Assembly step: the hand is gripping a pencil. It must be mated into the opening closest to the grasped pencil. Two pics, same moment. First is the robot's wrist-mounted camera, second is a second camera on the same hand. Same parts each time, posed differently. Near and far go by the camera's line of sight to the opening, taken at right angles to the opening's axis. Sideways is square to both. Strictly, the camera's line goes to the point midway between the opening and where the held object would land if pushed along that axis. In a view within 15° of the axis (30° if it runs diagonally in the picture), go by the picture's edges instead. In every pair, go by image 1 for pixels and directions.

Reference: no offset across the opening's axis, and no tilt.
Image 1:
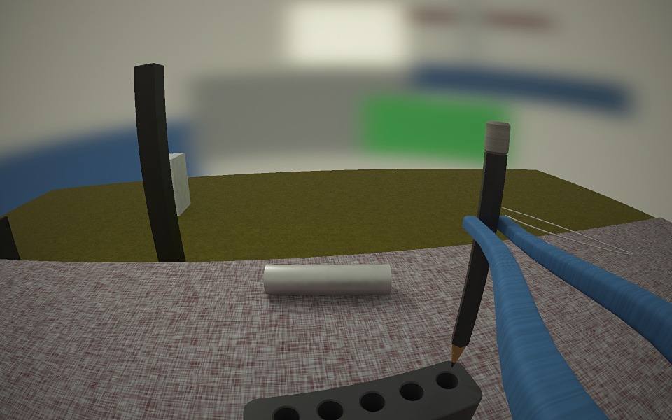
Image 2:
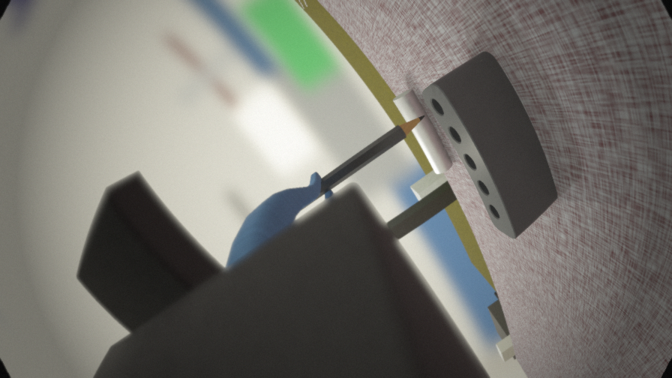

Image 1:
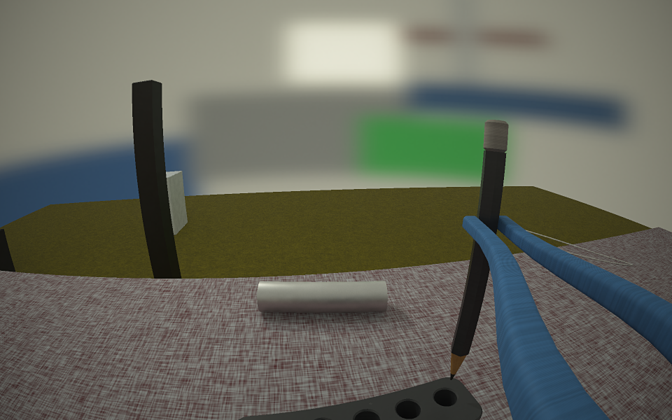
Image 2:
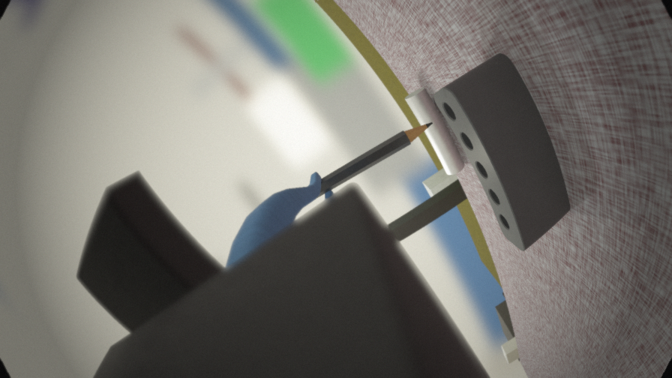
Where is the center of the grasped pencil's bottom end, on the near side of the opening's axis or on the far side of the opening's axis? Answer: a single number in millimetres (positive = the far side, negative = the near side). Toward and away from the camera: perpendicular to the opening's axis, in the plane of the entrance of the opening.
0.0
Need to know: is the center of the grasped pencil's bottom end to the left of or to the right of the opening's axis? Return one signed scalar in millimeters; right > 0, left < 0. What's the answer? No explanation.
0.0
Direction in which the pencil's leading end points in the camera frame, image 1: [-0.04, 0.98, 0.21]
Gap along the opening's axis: 12.9 mm

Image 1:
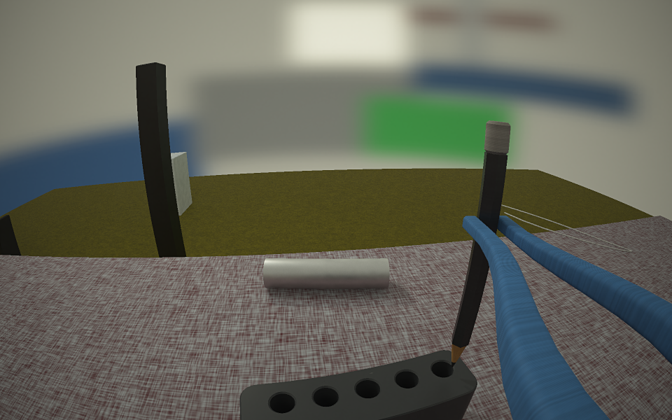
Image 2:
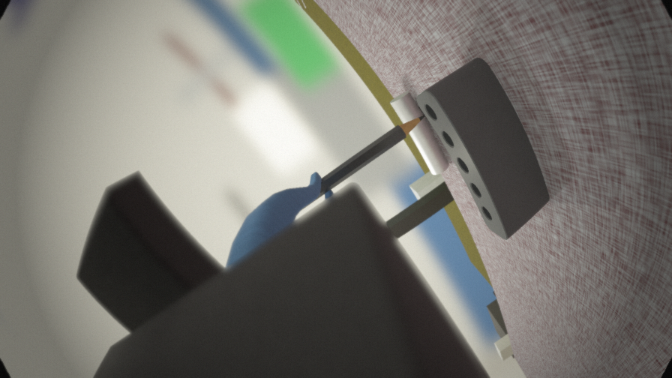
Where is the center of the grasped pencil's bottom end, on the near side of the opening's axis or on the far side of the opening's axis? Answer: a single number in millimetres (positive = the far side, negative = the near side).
-3.8
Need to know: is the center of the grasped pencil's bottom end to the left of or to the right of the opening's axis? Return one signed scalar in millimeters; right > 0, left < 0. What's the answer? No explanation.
4.4
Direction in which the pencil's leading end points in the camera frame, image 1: [0.00, 0.95, 0.32]
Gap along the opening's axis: 6.7 mm

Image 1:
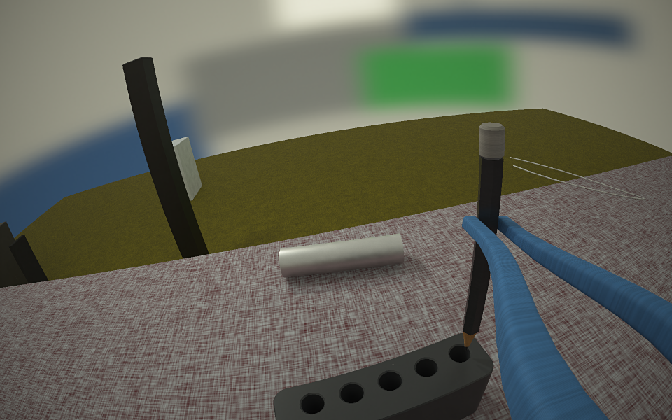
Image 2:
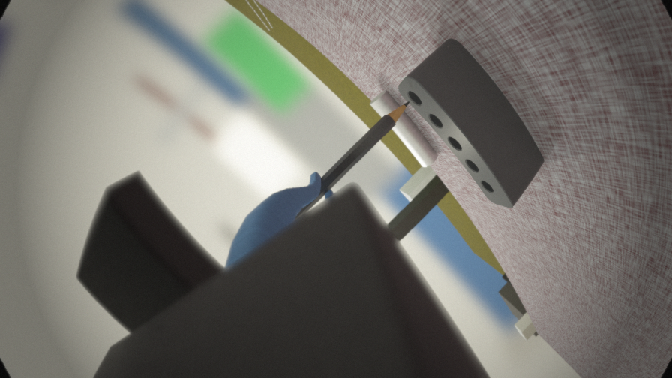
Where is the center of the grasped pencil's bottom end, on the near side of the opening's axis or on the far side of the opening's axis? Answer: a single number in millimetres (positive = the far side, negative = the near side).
-1.8
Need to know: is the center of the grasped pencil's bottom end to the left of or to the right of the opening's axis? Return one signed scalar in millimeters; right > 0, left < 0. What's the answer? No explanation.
2.7
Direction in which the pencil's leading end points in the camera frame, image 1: [0.14, 0.89, 0.44]
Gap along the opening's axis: 5.9 mm

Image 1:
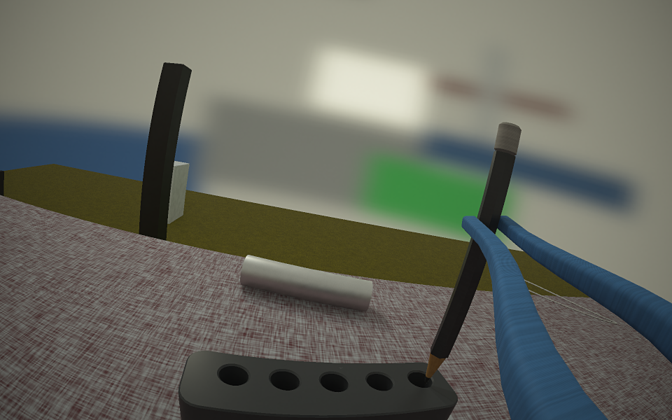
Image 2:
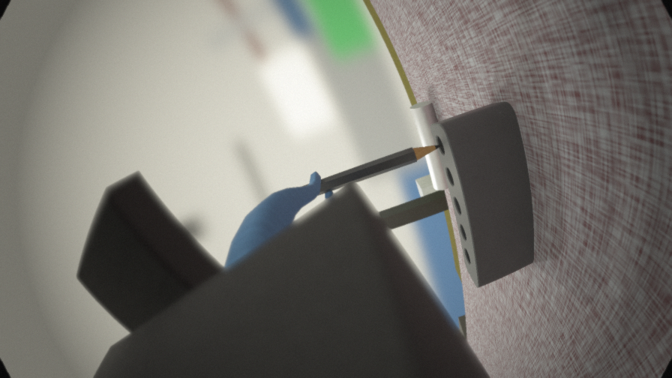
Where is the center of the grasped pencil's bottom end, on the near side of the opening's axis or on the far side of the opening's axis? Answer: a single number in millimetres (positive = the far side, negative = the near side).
-2.4
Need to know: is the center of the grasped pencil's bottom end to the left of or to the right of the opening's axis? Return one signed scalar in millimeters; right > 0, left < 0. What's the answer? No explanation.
2.7
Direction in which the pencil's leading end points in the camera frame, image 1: [-0.23, 0.96, 0.17]
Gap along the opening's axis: 0.2 mm

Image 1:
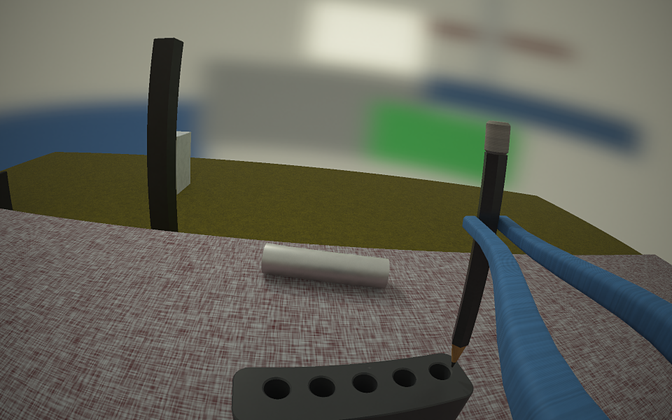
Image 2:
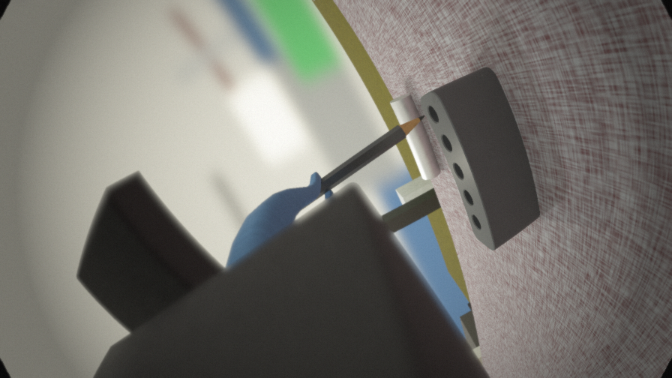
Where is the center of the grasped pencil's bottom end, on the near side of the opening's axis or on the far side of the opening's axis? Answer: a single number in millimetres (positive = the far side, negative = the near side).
-1.9
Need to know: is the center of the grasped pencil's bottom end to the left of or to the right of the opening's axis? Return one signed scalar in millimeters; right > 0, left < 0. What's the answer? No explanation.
4.6
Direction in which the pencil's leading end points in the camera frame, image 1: [0.00, 0.95, 0.32]
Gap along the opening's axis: 7.4 mm
